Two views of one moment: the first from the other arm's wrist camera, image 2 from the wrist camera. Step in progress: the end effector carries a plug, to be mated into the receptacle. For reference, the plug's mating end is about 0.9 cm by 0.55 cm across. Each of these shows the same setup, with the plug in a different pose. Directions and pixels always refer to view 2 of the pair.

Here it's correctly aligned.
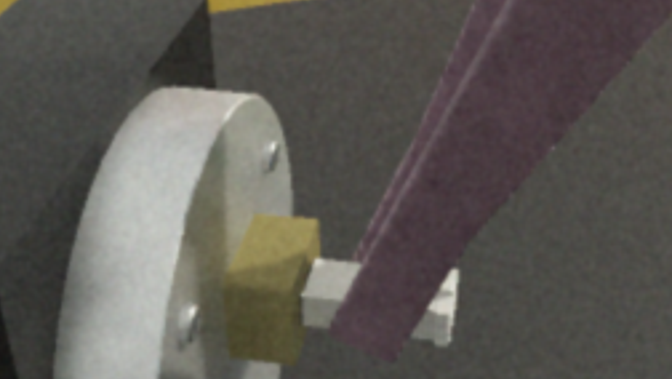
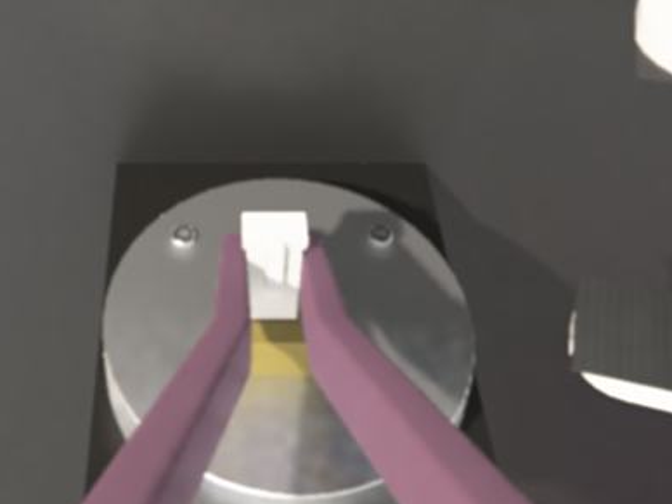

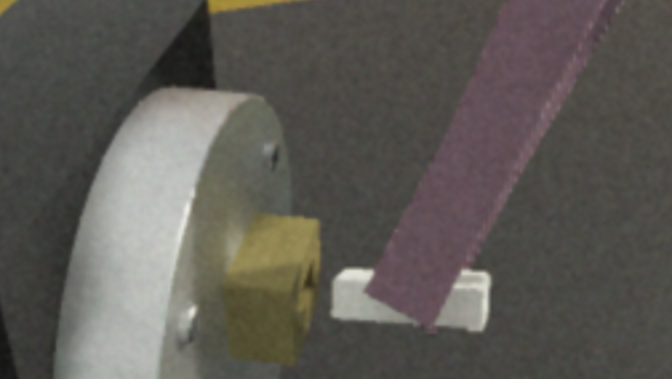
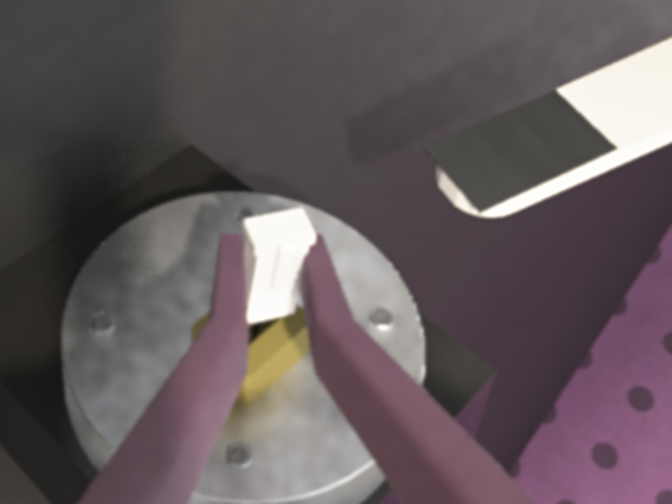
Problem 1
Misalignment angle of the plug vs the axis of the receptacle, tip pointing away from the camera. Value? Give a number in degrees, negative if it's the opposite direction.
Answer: 2
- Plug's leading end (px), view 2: [264, 306]
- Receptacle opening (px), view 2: [252, 322]
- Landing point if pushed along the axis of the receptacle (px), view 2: [263, 323]

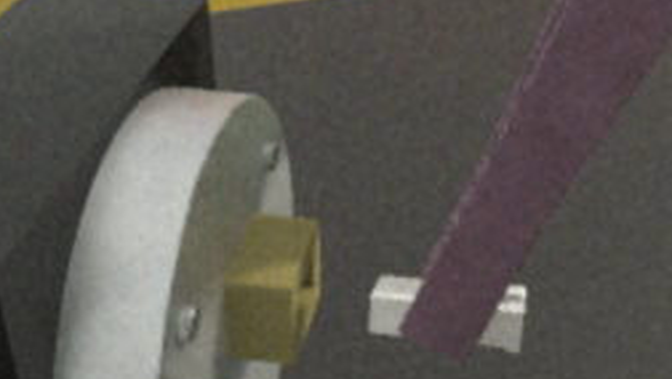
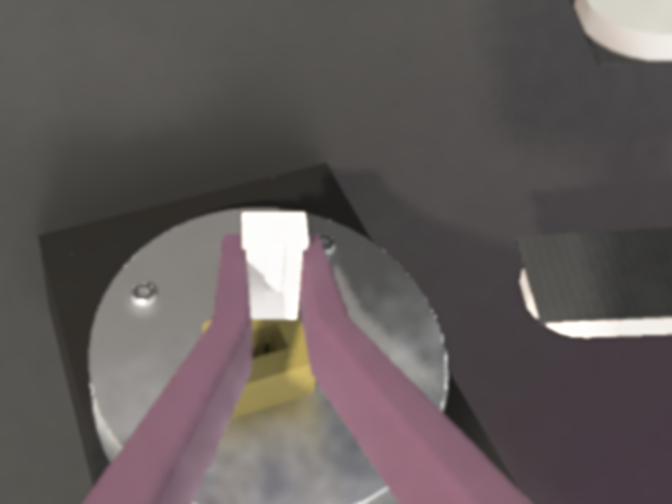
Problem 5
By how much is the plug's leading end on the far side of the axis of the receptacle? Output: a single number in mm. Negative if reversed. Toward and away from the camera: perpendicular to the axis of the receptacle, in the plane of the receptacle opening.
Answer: 0.2
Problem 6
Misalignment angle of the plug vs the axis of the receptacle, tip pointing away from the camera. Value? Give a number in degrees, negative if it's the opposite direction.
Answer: 0
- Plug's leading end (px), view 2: [269, 306]
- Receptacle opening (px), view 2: [259, 342]
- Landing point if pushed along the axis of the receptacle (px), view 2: [267, 341]

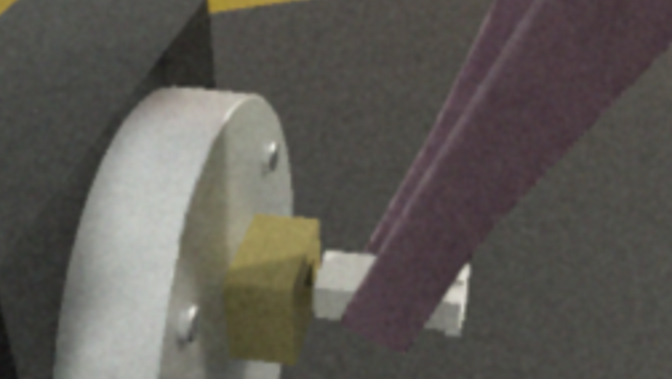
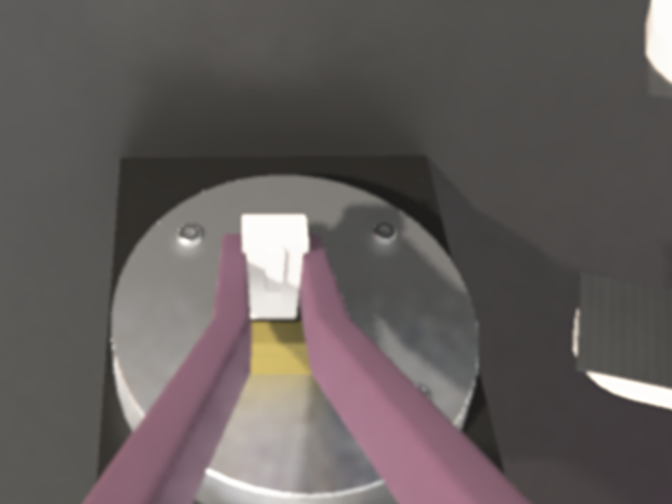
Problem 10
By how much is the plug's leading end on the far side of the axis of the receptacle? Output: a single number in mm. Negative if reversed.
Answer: -0.7
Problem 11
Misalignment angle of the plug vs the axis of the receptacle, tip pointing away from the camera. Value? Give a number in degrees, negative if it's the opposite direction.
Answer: 1
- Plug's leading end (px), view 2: [269, 305]
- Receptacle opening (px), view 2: [277, 307]
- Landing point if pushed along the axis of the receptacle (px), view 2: [269, 310]
